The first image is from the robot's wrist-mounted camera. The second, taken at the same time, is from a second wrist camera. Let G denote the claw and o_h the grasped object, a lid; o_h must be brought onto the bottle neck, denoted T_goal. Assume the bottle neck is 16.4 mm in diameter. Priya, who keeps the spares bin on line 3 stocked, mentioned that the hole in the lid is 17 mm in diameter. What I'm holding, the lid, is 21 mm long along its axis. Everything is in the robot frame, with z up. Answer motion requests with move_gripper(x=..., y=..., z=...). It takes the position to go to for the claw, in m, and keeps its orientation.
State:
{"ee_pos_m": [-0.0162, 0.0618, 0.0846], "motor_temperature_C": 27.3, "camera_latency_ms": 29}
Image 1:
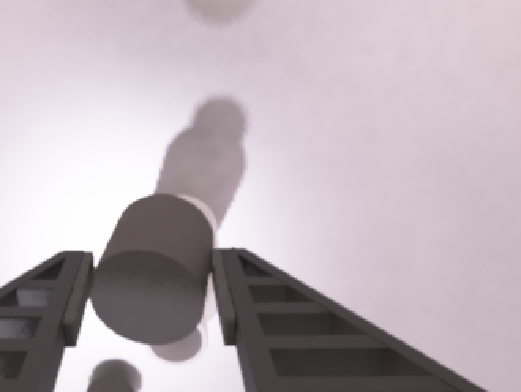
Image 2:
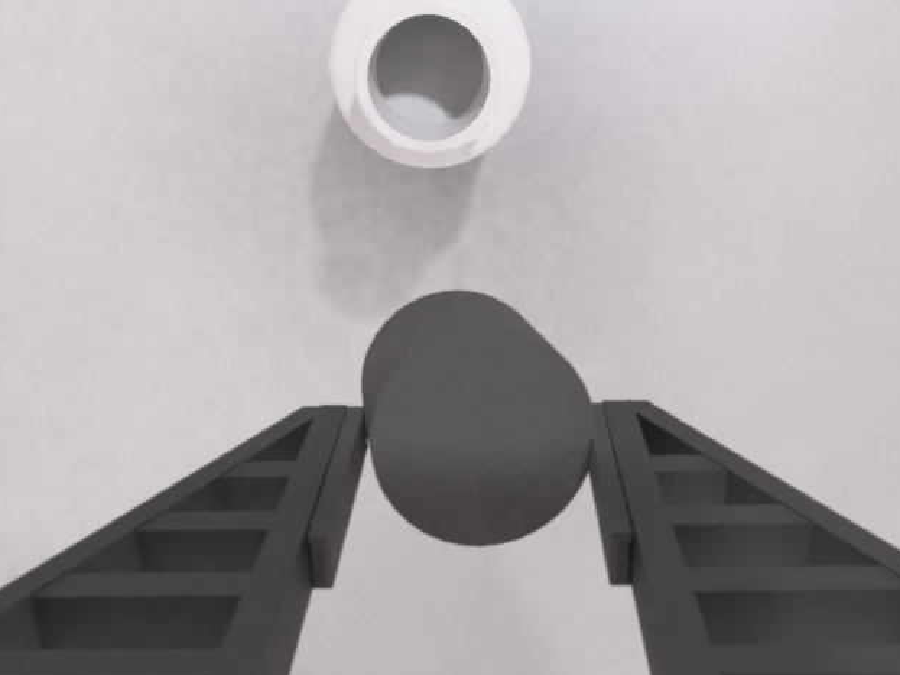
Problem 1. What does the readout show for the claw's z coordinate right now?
0.0846
